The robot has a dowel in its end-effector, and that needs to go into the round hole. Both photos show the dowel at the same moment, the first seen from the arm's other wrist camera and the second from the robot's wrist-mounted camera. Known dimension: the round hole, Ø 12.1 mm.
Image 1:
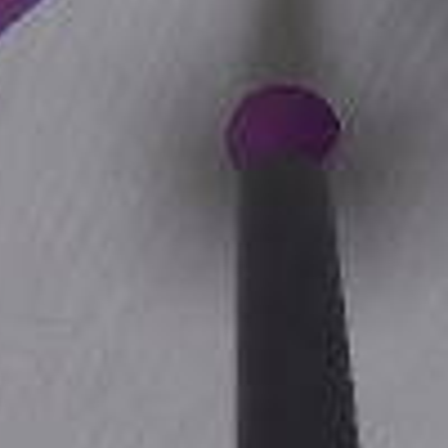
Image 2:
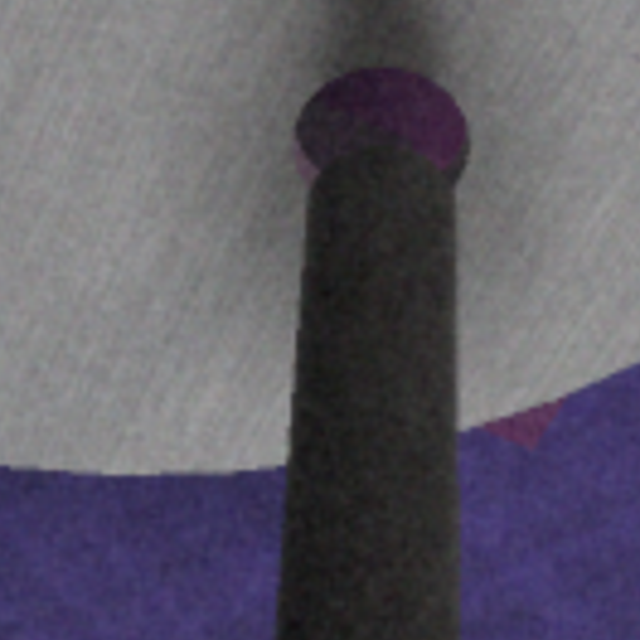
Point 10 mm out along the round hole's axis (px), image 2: (381, 217)
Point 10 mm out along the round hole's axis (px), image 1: (284, 189)
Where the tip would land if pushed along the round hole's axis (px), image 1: (284, 147)
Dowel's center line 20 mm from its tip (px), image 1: (289, 301)
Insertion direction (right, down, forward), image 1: [-0.03, -0.70, 0.71]
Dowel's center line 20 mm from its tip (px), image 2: (375, 398)
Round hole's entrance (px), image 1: (284, 140)
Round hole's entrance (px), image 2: (381, 144)
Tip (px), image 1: (284, 198)
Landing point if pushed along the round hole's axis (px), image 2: (381, 134)
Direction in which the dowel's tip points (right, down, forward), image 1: [-0.05, -0.65, 0.75]
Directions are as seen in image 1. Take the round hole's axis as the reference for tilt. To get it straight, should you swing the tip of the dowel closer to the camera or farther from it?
closer
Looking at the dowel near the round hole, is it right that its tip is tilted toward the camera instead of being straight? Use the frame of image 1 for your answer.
No
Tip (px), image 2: (381, 207)
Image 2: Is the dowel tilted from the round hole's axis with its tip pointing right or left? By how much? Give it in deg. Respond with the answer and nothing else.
1.3 degrees right
